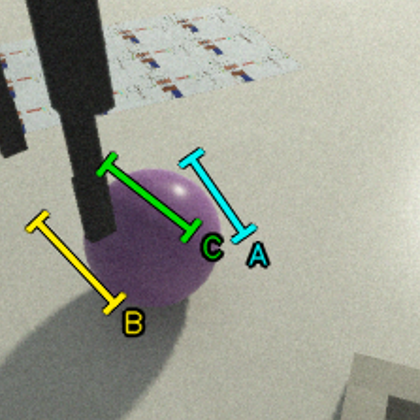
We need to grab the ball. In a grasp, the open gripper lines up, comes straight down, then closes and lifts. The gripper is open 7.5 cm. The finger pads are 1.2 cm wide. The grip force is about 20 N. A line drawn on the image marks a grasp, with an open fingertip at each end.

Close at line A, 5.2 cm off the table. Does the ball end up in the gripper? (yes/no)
no
